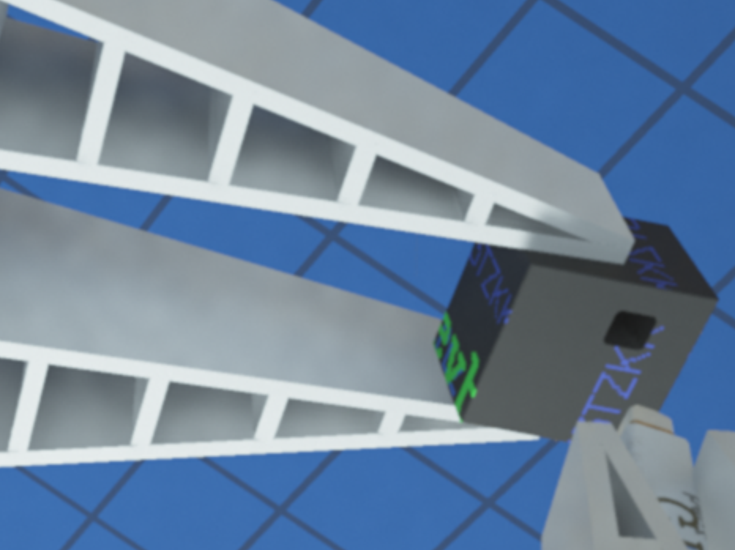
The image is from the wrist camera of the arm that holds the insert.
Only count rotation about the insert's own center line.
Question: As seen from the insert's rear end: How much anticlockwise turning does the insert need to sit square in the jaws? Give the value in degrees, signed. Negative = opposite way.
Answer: 8
